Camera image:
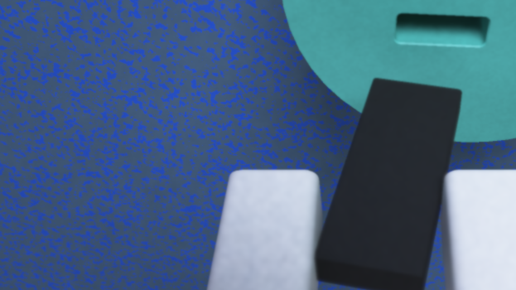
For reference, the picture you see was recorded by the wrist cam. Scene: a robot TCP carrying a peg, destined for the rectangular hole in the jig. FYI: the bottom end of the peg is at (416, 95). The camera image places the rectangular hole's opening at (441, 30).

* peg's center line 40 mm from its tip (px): (367, 277)
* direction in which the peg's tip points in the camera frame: [0.21, -0.73, 0.65]
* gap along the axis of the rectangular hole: 9.6 mm
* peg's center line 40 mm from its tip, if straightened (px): (426, 283)
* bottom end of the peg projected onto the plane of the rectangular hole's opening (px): (414, 61)

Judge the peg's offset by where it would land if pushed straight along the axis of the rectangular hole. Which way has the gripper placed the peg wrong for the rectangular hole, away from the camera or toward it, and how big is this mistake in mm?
Away from the camera, 6.6 mm.

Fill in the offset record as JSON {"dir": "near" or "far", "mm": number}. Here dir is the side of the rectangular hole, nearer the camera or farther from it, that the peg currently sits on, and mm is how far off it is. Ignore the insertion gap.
{"dir": "far", "mm": 6.6}

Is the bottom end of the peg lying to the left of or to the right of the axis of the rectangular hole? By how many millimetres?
left, 5.4 mm

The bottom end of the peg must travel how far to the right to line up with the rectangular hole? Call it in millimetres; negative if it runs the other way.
5.4

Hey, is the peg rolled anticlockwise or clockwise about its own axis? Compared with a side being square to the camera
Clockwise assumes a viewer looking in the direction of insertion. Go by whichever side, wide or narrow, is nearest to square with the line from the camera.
anticlockwise

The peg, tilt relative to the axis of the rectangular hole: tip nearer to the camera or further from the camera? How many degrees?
further, 1.5°

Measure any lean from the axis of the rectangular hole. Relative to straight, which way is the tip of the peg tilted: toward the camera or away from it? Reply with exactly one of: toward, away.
away

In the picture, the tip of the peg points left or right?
right

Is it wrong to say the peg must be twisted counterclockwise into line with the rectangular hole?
Yes
